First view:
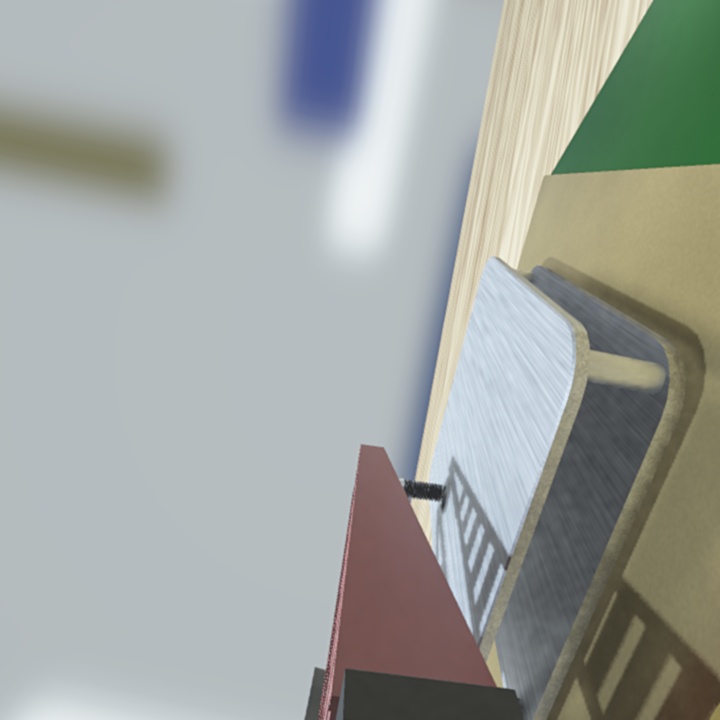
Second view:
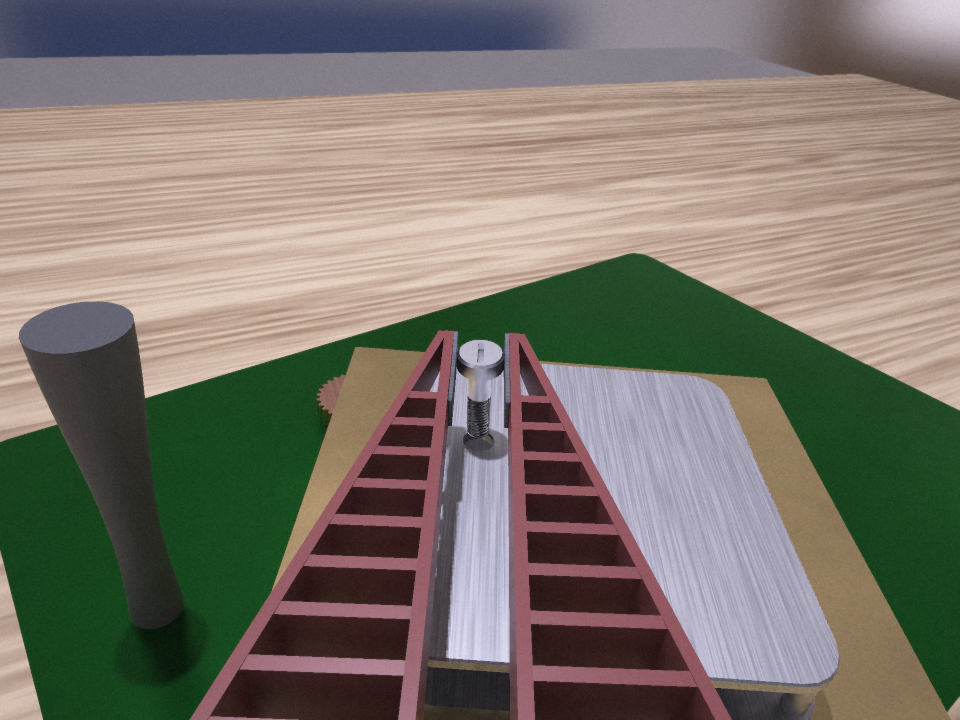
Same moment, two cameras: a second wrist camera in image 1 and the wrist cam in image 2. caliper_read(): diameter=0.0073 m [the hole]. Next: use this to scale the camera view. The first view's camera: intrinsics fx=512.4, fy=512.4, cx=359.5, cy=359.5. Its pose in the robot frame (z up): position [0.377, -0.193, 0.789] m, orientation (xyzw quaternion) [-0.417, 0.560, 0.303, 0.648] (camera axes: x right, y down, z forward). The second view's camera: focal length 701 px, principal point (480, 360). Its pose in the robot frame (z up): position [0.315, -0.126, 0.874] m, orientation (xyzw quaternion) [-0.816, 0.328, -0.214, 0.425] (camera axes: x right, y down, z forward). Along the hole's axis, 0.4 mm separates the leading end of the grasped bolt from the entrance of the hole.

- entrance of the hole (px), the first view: (443, 498)
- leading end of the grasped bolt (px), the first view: (441, 493)
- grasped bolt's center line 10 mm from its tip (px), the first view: (410, 489)
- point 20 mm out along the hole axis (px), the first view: (380, 485)
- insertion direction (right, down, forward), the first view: [0.98, 0.20, -0.02]
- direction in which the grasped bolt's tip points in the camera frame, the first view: [0.99, 0.14, 0.03]
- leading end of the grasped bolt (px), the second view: (477, 430)
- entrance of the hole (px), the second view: (478, 440)
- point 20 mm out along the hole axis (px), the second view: (484, 376)
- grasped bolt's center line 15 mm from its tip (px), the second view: (479, 386)
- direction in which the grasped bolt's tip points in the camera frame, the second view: [-0.03, 0.79, 0.61]
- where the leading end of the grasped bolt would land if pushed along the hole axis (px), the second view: (477, 431)
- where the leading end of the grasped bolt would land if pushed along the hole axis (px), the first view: (442, 493)

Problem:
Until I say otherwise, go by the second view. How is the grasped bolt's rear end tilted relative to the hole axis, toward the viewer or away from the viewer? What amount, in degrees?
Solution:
4° toward

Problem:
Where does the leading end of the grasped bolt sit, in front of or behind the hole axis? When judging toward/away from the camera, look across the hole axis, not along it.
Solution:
behind

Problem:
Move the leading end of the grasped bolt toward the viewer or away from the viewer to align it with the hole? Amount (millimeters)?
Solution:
3.4 mm toward

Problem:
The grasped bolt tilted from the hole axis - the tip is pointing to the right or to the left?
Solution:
right

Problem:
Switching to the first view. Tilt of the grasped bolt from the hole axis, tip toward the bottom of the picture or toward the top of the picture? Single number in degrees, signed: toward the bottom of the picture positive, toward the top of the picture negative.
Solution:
-4

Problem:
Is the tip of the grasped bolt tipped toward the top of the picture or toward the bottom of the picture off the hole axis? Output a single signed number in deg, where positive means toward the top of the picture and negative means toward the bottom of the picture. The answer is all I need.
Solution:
4
